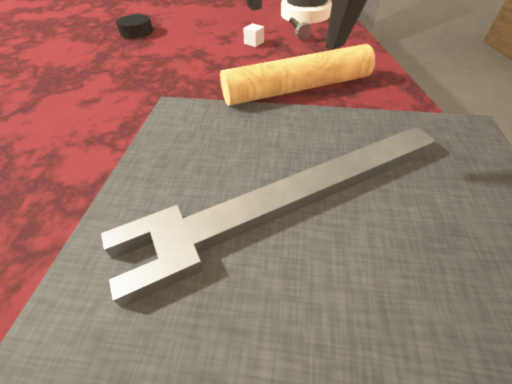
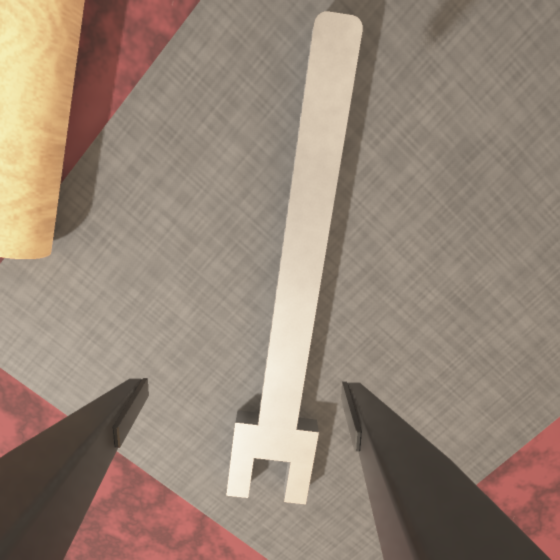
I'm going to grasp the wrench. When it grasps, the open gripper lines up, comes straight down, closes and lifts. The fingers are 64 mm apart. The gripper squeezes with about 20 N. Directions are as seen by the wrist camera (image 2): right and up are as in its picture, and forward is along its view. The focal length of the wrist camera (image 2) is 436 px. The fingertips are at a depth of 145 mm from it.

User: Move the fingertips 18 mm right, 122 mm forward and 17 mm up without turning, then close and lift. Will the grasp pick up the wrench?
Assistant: Yes.

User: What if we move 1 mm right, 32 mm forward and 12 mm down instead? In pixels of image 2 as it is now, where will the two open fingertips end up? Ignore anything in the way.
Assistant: (176, 397) and (333, 399)

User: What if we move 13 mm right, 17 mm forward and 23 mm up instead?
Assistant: (198, 312) and (370, 315)

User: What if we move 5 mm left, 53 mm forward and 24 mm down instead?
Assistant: (172, 409) and (313, 412)

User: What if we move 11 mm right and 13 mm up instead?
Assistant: (182, 347) and (374, 350)

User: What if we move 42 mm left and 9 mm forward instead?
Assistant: (38, 380) and (219, 383)

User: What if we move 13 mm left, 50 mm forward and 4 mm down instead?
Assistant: (152, 366) and (295, 369)

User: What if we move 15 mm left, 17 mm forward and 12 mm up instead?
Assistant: (122, 343) and (295, 346)

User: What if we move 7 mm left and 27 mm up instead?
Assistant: (127, 306) and (320, 310)
